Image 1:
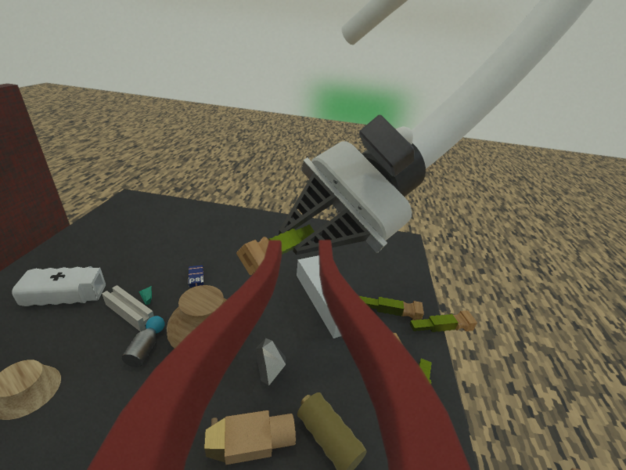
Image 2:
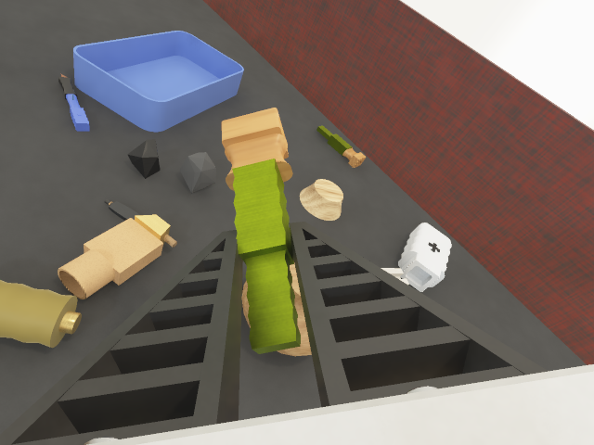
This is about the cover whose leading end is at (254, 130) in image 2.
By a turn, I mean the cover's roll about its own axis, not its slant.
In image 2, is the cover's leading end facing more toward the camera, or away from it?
away
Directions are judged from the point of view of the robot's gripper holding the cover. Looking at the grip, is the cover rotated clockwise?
no
